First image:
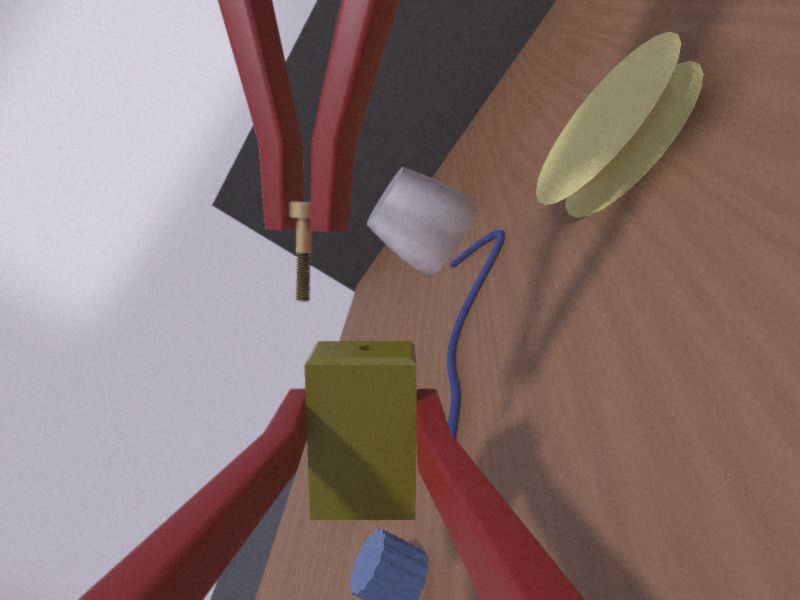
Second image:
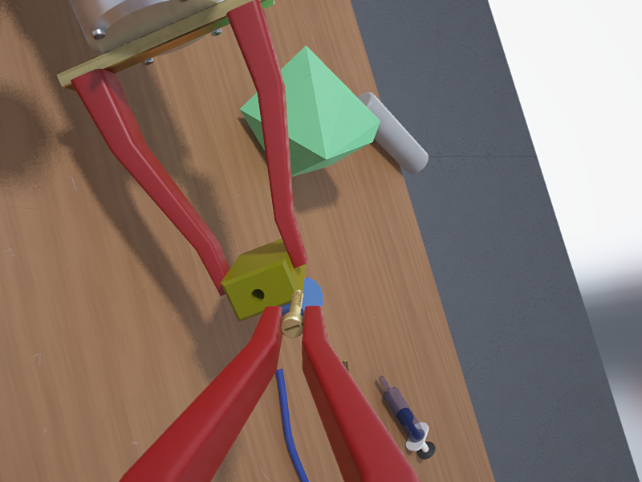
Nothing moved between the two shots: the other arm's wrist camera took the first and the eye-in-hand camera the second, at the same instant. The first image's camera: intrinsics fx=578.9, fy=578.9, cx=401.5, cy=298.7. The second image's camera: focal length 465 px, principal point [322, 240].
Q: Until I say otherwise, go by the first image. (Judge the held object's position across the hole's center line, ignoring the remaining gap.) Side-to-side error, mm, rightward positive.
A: -17.2 mm
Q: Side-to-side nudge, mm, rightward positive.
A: 17.2 mm
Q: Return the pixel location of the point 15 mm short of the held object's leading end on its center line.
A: [303, 243]
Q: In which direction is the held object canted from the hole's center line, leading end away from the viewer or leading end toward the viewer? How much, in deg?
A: 3° toward
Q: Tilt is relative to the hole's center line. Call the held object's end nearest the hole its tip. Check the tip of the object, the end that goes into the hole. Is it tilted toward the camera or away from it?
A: Toward the camera
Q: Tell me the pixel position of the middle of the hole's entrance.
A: [369, 347]
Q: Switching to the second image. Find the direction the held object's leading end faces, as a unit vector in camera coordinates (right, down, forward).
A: [0.03, -0.30, 0.95]
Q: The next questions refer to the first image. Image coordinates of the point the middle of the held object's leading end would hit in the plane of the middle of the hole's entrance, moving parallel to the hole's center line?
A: [304, 346]
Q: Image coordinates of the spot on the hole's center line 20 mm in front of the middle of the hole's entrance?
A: [368, 273]
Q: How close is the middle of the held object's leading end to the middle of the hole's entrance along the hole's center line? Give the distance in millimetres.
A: 12.5 mm
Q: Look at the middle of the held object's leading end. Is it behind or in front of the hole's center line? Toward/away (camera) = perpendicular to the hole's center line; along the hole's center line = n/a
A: behind
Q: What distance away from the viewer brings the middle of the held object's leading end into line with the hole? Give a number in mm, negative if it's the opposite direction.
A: -3.6
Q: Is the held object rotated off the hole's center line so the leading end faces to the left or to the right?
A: left
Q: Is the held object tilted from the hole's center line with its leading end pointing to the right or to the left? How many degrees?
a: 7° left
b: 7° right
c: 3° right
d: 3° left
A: d
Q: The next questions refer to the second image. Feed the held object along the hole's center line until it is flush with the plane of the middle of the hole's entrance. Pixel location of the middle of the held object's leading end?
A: [299, 283]
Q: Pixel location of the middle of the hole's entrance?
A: [257, 295]
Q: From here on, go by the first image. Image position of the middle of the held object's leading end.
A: [302, 300]
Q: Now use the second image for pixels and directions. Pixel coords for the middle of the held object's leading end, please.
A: [298, 294]
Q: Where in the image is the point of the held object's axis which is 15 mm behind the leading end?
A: [294, 313]
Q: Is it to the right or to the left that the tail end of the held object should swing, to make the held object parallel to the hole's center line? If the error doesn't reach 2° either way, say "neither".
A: neither
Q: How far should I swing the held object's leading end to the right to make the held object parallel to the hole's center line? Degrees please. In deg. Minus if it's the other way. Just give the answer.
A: 0
